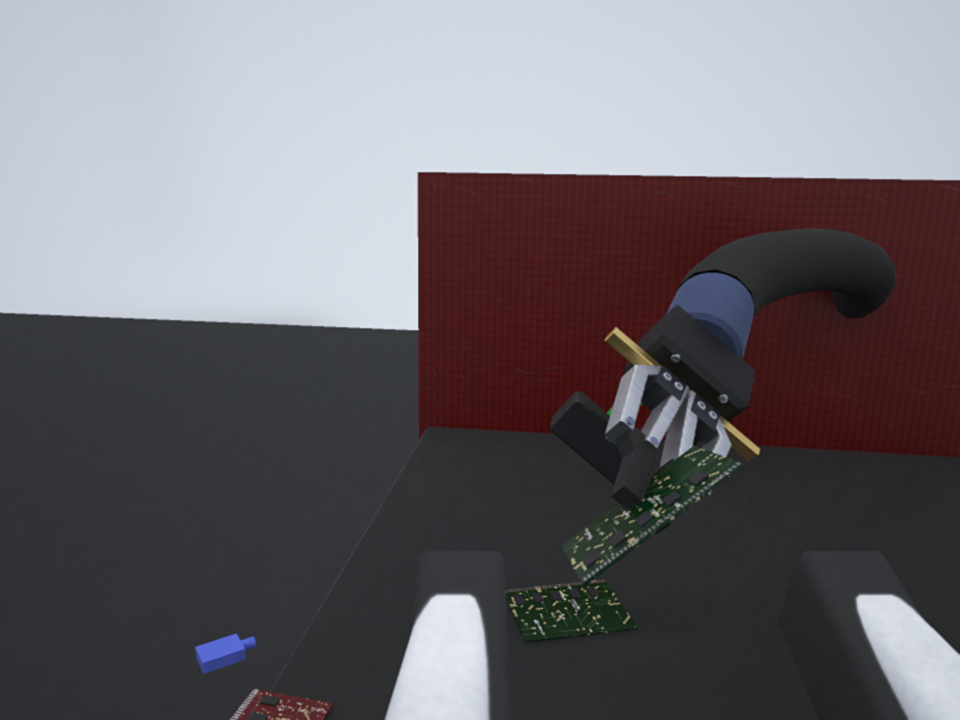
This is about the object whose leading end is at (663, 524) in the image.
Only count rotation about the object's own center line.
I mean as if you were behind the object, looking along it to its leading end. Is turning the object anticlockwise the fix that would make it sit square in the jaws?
no

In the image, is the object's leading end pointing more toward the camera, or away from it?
toward

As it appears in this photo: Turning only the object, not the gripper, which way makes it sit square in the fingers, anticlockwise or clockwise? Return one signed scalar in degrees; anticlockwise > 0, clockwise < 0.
13
